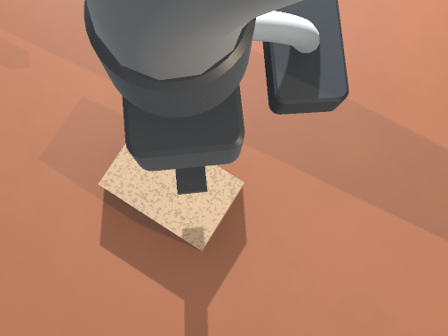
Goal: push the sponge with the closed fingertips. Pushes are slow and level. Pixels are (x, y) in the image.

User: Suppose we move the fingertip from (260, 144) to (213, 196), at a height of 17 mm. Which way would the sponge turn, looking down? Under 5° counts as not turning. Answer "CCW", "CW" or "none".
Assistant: CW
